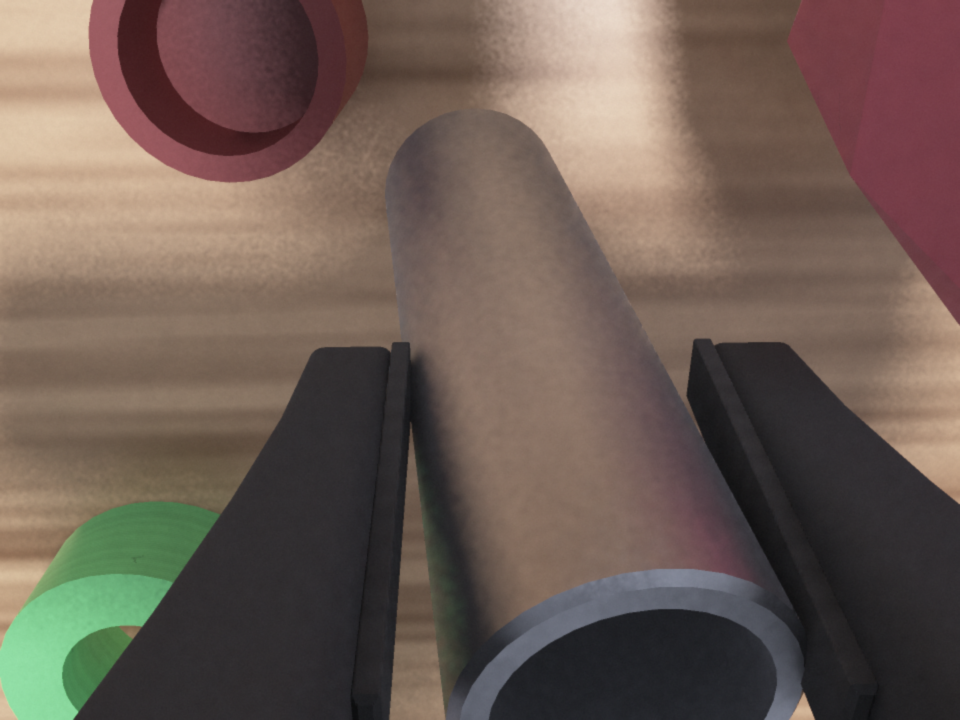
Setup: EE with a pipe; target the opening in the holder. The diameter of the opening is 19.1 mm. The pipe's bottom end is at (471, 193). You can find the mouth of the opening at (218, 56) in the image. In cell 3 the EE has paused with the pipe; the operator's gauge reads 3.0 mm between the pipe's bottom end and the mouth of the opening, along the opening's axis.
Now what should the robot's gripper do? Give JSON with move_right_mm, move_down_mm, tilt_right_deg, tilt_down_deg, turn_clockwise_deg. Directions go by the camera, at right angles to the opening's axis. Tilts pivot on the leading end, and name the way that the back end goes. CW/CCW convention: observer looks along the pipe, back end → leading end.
{"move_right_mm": -24.3, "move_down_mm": -12.8, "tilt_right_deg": -6, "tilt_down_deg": -9, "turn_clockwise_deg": 0}

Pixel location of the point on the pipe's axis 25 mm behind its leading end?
(511, 320)

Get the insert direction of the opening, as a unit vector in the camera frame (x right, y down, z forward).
[-0.03, -0.40, 0.91]

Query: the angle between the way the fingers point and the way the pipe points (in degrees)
7

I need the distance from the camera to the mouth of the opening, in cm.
9.8 cm

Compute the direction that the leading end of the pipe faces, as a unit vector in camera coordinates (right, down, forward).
[-0.13, -0.54, 0.83]

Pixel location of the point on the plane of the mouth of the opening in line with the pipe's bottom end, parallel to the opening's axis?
(471, 186)

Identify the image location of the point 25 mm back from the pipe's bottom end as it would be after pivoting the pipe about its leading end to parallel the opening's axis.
(476, 274)

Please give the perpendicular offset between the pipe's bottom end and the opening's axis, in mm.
27
